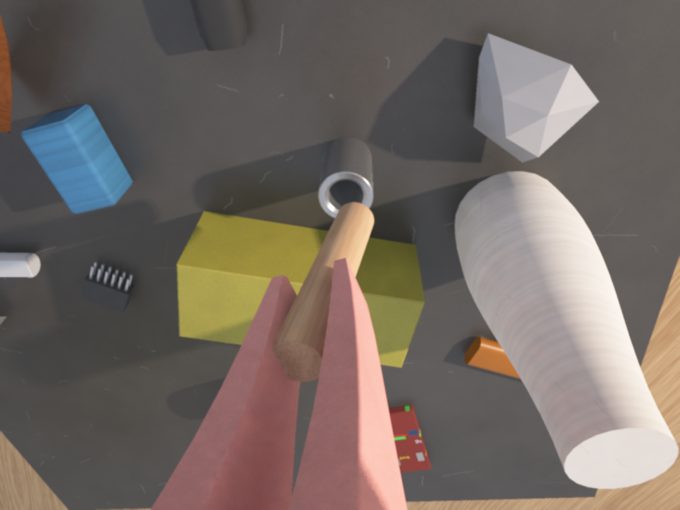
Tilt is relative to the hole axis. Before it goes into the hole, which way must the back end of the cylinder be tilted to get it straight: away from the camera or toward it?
The back end must be tilted 3° away from the camera.
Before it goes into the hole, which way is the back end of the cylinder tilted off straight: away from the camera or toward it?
The back end is tilted 3° toward the camera.
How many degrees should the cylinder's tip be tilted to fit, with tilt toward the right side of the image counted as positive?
-11°
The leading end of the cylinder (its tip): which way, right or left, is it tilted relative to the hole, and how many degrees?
Right, 11°
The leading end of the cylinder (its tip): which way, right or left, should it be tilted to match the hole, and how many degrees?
Left, 11°
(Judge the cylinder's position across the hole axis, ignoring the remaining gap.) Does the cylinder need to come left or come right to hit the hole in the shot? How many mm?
Left, 4 mm
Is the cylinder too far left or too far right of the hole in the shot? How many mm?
Right, 4 mm
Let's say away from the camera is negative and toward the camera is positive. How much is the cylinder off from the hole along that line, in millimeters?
+2 mm
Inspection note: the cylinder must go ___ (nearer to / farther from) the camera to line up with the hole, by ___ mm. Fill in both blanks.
Farther from, 2 mm
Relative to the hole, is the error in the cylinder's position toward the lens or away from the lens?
Toward the lens
